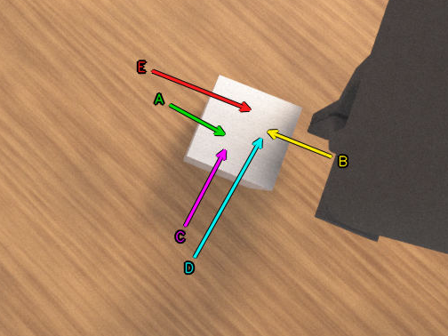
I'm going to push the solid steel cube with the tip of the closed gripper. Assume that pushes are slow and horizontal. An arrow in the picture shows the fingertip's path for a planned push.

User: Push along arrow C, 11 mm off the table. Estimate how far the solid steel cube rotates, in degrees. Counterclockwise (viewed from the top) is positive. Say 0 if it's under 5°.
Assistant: 0
